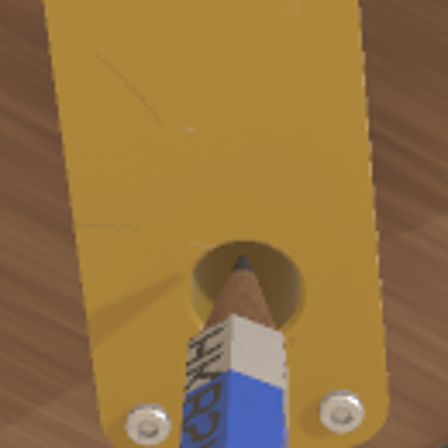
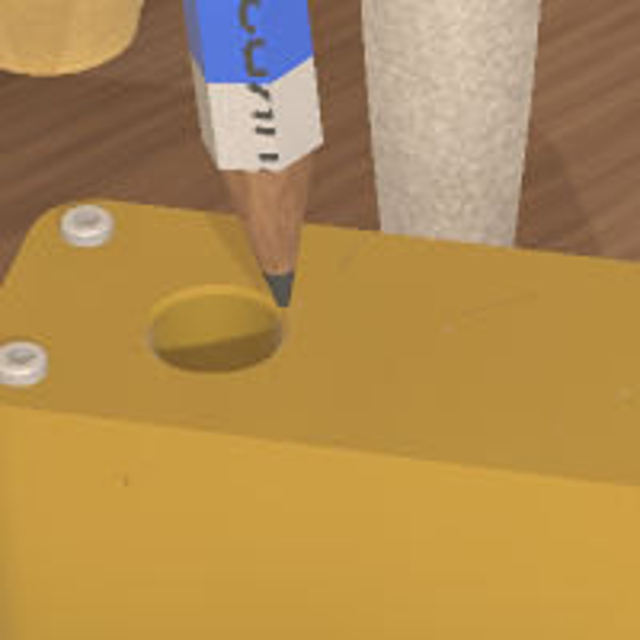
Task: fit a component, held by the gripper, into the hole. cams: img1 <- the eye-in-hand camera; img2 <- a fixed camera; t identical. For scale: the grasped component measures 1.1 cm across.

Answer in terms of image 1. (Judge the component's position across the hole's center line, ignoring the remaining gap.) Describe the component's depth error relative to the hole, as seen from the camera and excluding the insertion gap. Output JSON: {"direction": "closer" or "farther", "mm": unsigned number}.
{"direction": "closer", "mm": 6.7}

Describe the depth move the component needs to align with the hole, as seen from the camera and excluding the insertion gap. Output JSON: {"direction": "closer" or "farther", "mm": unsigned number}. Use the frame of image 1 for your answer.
{"direction": "farther", "mm": 6.7}

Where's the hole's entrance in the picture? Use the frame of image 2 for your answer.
(215,328)

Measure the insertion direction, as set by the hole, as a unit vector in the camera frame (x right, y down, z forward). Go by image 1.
[0.01, -0.33, 0.94]

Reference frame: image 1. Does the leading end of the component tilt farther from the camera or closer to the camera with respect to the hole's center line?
Closer

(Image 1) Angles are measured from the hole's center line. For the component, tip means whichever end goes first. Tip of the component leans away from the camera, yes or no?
No

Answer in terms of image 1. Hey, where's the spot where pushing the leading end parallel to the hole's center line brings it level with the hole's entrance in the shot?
(244,240)

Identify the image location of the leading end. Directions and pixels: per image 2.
(283,304)

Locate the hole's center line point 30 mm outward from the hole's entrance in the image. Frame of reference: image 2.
(203,43)

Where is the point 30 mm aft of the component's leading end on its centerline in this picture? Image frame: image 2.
(245,11)

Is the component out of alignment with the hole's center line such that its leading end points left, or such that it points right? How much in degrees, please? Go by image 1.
Left, 0.4 degrees

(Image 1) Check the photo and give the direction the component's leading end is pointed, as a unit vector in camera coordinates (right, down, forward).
[0.00, -0.41, 0.91]

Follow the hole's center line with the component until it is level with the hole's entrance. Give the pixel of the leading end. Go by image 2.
(284,340)

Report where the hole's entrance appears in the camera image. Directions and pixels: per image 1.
(244,293)

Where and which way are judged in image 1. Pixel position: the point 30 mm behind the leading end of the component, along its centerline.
(234,443)

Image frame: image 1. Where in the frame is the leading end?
(243,259)

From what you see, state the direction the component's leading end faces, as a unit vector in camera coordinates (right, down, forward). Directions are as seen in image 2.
[0.12, 0.72, 0.68]

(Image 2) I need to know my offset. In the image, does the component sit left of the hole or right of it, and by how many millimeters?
Right of it, 6.3 mm

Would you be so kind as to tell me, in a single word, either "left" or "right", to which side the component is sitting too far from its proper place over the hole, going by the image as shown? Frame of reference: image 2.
right
